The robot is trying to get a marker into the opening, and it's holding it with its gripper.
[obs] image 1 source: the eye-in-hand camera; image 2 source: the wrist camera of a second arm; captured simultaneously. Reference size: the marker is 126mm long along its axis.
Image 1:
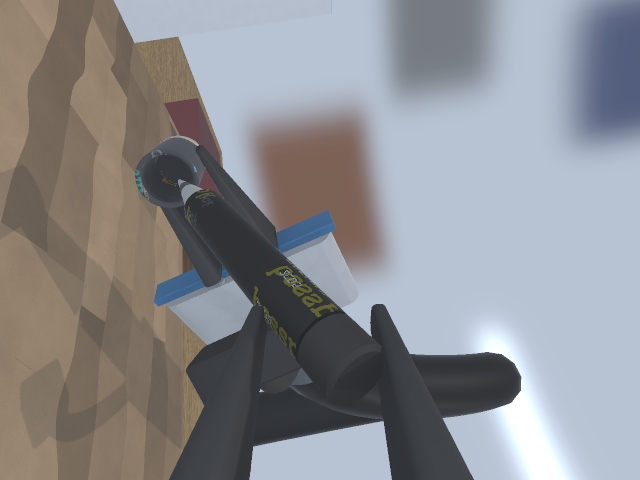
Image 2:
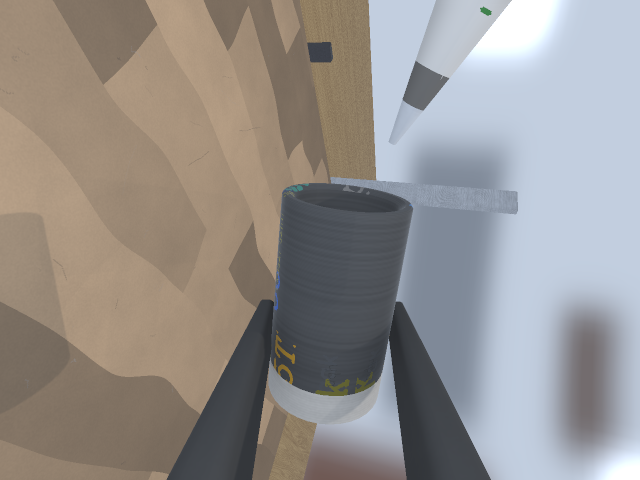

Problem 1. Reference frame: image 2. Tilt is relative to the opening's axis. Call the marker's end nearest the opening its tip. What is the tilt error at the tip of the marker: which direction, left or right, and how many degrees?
Left, 19.0°
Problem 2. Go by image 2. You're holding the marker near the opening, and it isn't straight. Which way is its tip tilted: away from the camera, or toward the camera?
away
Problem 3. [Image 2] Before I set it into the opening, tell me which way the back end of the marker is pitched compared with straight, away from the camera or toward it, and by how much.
Toward the camera by 13.5°
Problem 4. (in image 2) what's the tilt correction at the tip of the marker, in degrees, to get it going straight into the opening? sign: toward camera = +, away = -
+13.5°
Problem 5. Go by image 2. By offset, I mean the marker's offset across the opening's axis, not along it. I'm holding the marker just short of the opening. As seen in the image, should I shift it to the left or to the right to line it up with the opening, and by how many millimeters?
To the left, 7.4 mm
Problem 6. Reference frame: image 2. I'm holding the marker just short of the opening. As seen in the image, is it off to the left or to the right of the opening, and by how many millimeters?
To the right, 7.4 mm
